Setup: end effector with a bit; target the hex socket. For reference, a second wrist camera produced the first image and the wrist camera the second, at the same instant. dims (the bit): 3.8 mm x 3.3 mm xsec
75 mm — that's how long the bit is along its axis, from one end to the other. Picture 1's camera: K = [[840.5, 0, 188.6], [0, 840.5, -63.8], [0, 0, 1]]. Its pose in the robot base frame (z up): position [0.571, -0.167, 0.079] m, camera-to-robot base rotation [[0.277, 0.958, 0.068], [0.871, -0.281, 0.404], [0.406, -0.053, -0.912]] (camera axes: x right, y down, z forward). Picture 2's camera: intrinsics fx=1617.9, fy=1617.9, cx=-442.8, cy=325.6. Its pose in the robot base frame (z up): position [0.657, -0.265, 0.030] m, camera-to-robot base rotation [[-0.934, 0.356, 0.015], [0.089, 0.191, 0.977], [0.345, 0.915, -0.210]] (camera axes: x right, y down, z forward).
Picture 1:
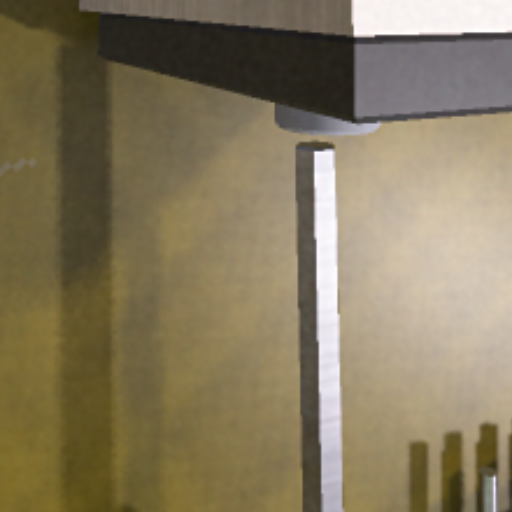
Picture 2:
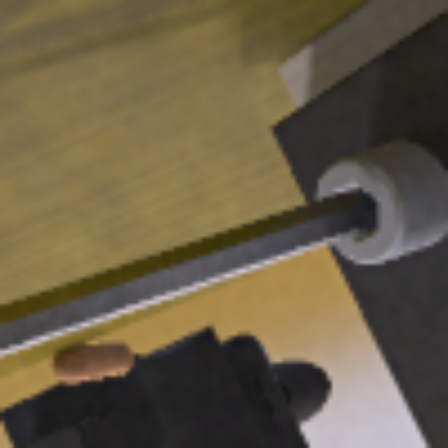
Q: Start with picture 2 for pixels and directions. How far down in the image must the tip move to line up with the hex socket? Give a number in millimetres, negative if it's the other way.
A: 0.1

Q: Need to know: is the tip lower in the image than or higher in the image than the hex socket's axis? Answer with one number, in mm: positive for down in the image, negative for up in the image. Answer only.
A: -0.1

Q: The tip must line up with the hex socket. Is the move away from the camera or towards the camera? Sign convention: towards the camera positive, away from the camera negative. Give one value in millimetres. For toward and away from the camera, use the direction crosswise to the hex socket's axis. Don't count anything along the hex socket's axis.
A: -1.3

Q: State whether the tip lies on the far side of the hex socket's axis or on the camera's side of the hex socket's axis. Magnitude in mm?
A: 1.3 mm to the camera's side

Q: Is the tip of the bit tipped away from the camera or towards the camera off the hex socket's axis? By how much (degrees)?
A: 1 deg towards

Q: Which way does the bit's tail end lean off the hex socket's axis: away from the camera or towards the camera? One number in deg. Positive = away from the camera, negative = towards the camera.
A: 1
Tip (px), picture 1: (314, 144)
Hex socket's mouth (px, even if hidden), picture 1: (326, 127)
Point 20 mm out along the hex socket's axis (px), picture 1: (328, 364)
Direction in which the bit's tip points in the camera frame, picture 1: [-0.02, -1.00, 0.05]
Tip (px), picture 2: (353, 211)
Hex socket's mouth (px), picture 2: (355, 212)
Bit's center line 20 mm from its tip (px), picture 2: (148, 281)
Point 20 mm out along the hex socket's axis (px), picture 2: (155, 279)
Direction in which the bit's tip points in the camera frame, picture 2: [0.92, -0.29, 0.27]
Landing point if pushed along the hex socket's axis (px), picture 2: (366, 207)
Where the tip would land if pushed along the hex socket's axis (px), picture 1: (314, 128)
